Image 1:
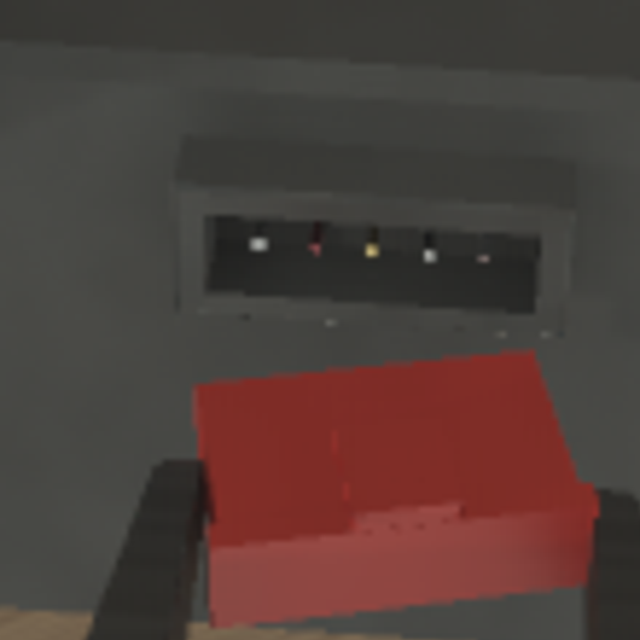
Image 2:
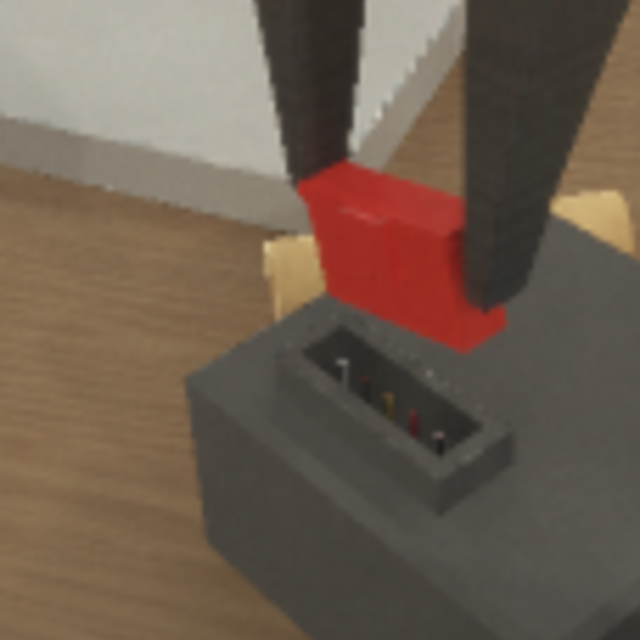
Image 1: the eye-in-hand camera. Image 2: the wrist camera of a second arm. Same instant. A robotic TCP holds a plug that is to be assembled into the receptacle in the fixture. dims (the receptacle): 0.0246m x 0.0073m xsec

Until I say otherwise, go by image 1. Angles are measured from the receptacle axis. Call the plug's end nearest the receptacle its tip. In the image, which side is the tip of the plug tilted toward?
Left

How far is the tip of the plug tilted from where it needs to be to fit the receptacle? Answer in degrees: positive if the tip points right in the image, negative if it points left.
-14°

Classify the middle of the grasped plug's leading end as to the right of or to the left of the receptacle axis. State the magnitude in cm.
right, 0.06 cm

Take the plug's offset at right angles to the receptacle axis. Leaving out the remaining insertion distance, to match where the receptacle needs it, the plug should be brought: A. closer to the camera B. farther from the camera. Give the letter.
A

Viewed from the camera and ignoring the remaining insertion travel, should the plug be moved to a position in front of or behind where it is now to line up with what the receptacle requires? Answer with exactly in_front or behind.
in_front

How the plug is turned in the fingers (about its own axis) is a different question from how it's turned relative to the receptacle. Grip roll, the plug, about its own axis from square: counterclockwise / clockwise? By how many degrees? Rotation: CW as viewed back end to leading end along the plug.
0°
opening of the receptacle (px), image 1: [370, 264]
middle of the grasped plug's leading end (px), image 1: [364, 400]
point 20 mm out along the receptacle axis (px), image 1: [349, 460]
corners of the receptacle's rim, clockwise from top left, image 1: [203, 214], [541, 236], [535, 314], [204, 292]
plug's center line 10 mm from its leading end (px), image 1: [390, 503]
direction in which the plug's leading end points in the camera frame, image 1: [-0.17, -0.48, 0.86]
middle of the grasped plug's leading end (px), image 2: [414, 311]
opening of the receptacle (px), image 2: [388, 388]
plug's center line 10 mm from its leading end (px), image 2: [398, 238]
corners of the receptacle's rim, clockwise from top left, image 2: [298, 352], [342, 325], [484, 426], [439, 458]
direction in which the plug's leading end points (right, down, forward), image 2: [0.24, 0.86, 0.46]
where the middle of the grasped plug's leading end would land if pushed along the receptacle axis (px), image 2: [414, 368]
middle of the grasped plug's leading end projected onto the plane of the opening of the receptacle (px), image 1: [373, 313]

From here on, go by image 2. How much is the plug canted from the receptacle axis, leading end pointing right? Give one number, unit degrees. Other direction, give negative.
9

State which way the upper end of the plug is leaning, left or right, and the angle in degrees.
Left, 9 degrees

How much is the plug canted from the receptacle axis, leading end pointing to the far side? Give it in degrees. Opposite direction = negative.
-11
